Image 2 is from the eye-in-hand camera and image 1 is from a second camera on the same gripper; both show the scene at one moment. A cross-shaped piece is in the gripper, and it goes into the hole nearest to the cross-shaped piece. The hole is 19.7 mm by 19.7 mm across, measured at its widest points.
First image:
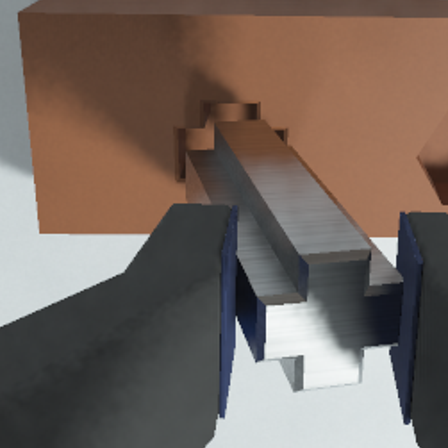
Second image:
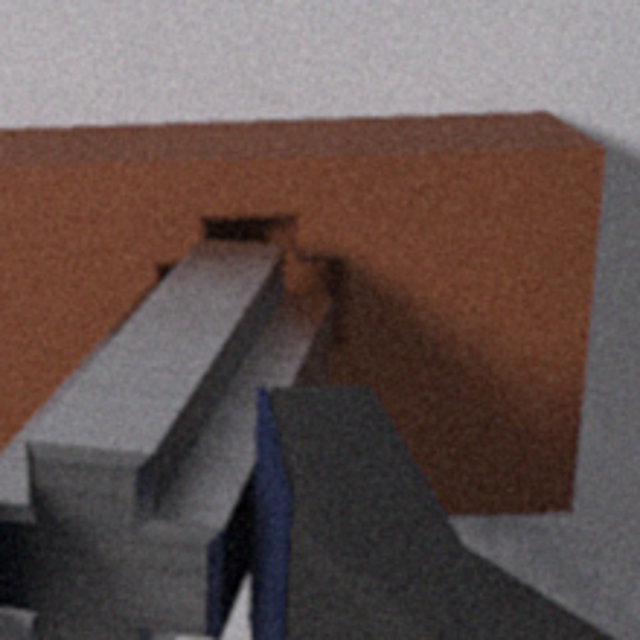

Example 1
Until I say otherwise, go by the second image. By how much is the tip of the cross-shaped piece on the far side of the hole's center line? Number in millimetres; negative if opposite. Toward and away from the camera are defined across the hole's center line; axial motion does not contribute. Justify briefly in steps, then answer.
The second image: tip at x=241, y=327, hole at x=252, y=308
The first image: tip at x=237, y=170, hole at x=231, y=155
Let g be the gap along the axis, d the offset away from the second image's camera, and s the offset to the right in the second image
s ≈ -1.6 mm
In the second image it looks 1.7 mm out along the axis: 0.32 g + 0.95 d + 0.02 s = 1.7
In the first image it looks 2.3 mm out along the axis: 0.33 g - 0.84 d + 0.43 s = 2.3
Solving: g = 7.4 mm, d = -0.7 mm
Final answer: -0.7
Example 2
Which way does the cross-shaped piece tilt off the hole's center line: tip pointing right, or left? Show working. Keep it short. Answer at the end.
Tip at x=241, y=327
50 mm back along its center line: x=110, y=538
If it were straight, that would be at x=298, y=546
The difference has a component of 179.7 px left
At about 13.7 px/mm, that's 179.7 / 13.7 = 13.1 mm
Its rear end leans asin(13.1 / 50) = 15° that way, so its tip points right
Final answer: Right
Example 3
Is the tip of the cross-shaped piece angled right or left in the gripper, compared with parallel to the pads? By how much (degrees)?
Right, 16°
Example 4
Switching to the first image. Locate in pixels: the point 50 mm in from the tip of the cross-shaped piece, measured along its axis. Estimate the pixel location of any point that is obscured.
x=319, y=302
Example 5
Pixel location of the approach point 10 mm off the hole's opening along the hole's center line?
x=226, y=173
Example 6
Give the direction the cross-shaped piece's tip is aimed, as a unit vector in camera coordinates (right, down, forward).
[-0.28, -0.34, 0.90]
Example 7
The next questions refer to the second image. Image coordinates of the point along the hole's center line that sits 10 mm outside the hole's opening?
x=260, y=337
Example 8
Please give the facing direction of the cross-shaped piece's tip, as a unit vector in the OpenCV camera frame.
[0.27, -0.36, 0.90]
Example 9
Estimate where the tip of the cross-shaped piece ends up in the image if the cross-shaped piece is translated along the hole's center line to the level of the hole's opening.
x=236, y=306
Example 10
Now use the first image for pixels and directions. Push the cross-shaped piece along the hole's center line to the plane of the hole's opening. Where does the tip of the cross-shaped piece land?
x=240, y=156
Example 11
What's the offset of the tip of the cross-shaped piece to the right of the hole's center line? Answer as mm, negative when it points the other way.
1.7
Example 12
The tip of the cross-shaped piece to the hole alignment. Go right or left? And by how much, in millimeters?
Left, 1.7 mm
